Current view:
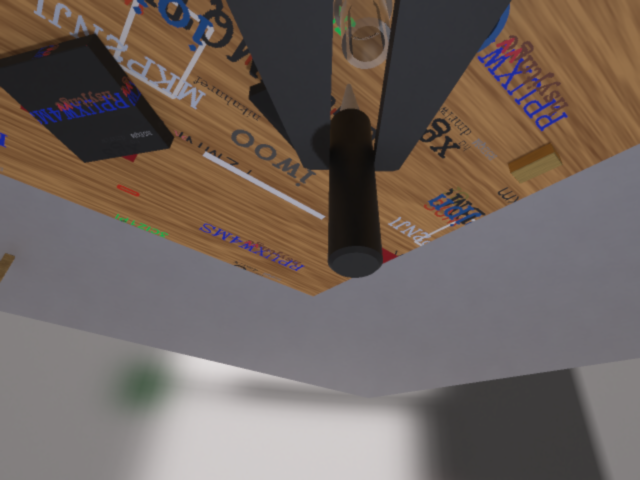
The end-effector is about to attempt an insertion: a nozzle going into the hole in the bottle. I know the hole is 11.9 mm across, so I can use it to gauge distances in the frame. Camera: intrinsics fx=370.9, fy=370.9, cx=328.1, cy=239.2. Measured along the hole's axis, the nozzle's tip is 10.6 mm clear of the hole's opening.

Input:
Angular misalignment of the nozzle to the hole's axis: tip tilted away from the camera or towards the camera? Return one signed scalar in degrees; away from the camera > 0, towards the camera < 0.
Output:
1

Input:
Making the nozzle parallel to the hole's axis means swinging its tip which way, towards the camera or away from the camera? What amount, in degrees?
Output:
Towards, 1 deg

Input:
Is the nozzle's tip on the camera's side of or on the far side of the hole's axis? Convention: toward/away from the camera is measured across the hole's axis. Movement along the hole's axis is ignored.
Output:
Far side

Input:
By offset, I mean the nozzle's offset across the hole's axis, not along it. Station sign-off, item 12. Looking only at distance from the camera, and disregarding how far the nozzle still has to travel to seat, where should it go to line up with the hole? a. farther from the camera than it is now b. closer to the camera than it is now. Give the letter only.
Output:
b

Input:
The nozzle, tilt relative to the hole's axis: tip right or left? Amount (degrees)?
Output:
Right, 1 deg

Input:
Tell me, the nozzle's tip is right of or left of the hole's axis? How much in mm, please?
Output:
Left, 7 mm
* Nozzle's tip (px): [348, 86]
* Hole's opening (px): [367, 44]
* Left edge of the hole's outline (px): [349, 47]
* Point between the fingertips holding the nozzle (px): [350, 165]
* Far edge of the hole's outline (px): [368, 61]
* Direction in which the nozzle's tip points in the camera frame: [0.01, -0.80, 0.60]
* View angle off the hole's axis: 27 deg
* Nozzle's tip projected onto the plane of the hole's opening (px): [347, 68]
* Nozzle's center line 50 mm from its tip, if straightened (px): [354, 196]
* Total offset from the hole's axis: 10 mm
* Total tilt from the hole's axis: 1 deg
